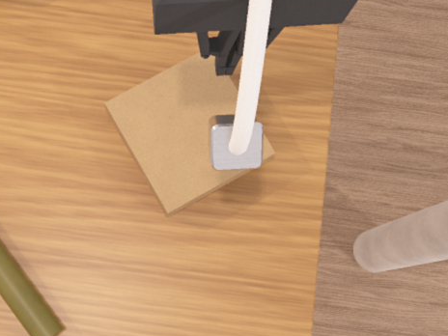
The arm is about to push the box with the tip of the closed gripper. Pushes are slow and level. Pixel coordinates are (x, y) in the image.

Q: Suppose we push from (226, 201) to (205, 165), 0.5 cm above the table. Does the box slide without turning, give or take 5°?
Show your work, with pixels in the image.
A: In the image, it goes mostly up.
The center of mass is at (188, 131).
The push's line passes through the center of mass.
Pushing up, through the center of mass, slides it with almost no turn.
Answer: Yes.
